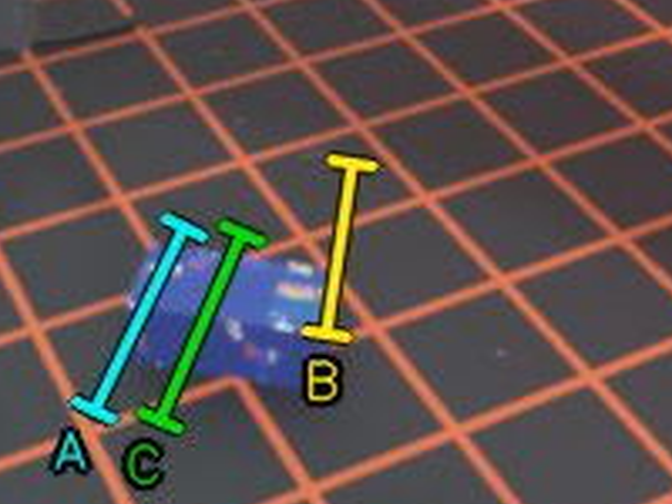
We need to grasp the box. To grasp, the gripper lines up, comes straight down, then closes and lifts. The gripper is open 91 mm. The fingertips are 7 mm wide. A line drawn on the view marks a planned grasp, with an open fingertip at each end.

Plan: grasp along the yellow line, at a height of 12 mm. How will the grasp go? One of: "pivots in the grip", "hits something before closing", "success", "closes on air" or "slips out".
hits something before closing
